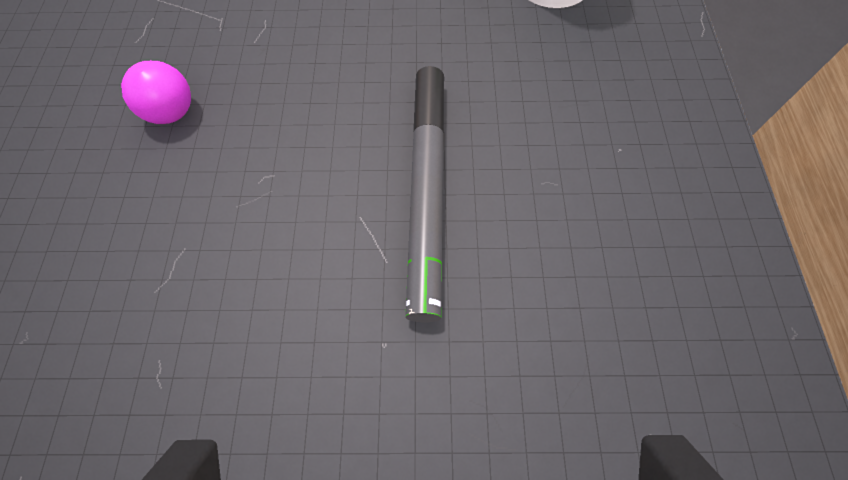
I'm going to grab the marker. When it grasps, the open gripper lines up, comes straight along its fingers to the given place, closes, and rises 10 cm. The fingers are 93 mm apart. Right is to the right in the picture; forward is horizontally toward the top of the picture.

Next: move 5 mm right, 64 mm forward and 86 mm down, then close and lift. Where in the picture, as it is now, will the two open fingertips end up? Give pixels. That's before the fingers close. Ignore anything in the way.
(335, 301) and (542, 299)

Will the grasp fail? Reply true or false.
false

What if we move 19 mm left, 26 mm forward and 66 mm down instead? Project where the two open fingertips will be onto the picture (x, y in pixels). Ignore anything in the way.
(254, 382) and (502, 380)

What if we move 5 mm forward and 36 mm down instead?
(272, 444) and (585, 441)

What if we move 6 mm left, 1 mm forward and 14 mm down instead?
(218, 456) and (588, 453)

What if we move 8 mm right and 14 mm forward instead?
(267, 396) and (663, 392)

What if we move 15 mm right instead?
(289, 464) and (708, 460)

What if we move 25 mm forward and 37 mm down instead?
(282, 374) and (575, 371)

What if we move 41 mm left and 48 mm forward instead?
(98, 266) and (448, 261)
